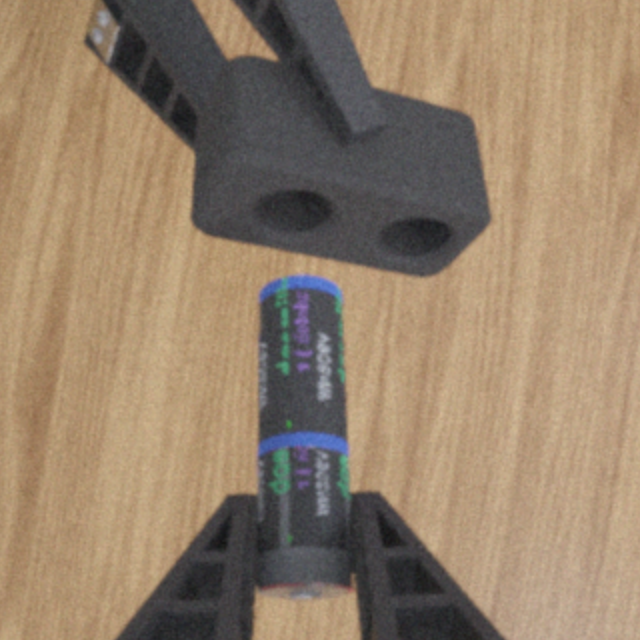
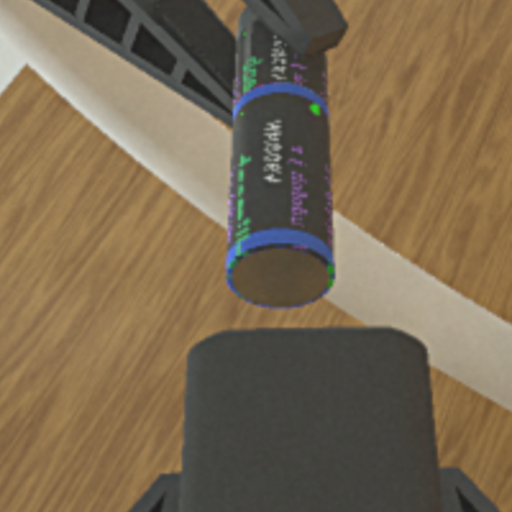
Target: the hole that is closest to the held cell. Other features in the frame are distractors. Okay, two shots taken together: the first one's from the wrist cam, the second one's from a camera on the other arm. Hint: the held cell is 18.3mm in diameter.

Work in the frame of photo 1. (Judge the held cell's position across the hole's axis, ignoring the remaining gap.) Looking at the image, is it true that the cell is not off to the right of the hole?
No

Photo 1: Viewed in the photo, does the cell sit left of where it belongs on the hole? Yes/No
No

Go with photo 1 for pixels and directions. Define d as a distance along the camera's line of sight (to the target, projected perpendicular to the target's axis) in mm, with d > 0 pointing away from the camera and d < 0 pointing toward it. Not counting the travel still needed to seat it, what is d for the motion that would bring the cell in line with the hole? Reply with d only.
5
